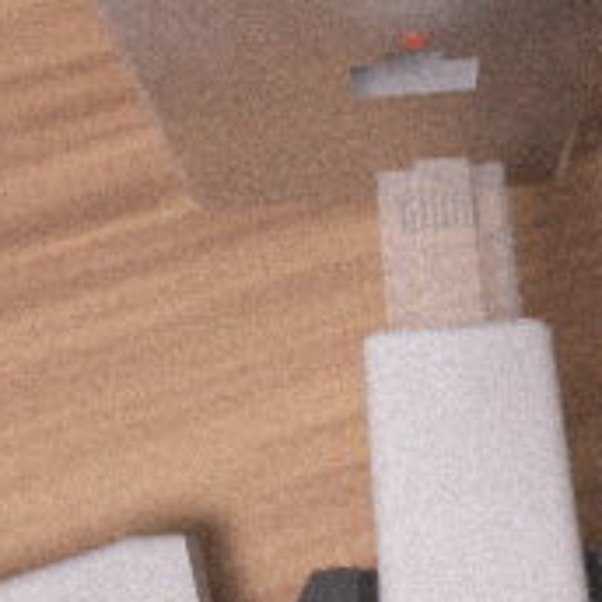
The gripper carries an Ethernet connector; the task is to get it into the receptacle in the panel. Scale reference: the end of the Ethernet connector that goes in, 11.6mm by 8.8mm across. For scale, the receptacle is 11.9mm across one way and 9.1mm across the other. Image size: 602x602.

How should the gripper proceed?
Shift the Ethernet connector 1 mm left and 5 mm toward the camera. Then guide it straight in.
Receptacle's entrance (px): (414, 78)
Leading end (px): (438, 178)
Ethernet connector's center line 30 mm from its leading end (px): (473, 522)
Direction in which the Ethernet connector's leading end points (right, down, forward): [-0.07, -0.89, 0.45]
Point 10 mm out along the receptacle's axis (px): (423, 179)
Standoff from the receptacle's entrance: 8 mm
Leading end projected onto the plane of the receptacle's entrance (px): (429, 96)
